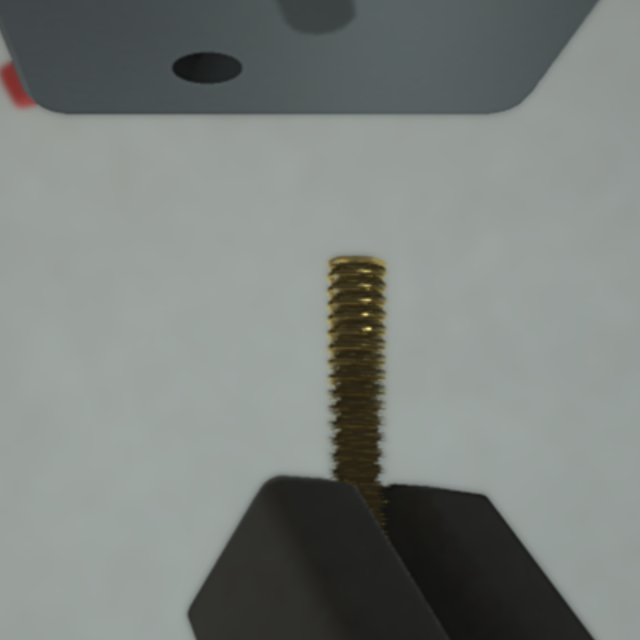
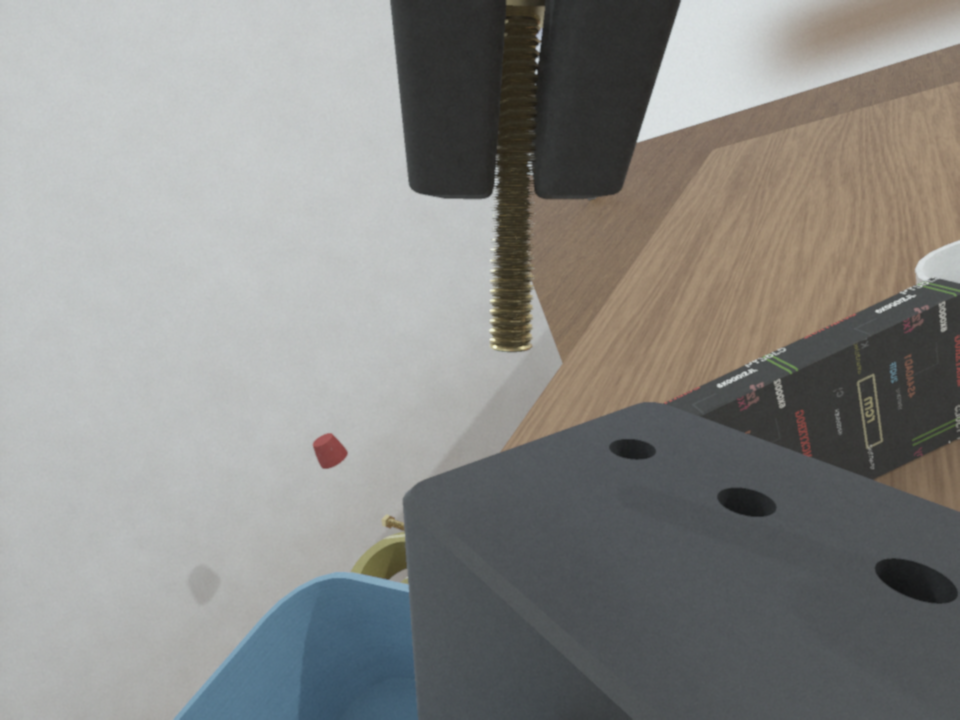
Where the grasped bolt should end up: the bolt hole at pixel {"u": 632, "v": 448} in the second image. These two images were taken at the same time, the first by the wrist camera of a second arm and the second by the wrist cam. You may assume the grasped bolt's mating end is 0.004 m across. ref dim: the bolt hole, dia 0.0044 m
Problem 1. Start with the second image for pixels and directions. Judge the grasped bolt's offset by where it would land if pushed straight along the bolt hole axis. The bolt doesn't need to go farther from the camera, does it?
Yes, it does.
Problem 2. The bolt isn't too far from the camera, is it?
No, it isn't.
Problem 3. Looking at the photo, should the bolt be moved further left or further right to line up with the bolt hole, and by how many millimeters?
Further right, 11 mm
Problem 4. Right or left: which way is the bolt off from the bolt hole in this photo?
It's off to the left.
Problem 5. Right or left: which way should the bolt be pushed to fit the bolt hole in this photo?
It should be pushed to the right.
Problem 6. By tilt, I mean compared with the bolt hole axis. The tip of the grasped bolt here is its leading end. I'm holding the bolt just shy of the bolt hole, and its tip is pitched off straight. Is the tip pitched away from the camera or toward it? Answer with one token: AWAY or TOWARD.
TOWARD
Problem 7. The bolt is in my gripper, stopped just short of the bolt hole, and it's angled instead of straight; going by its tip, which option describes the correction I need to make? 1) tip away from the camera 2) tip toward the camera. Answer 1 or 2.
1
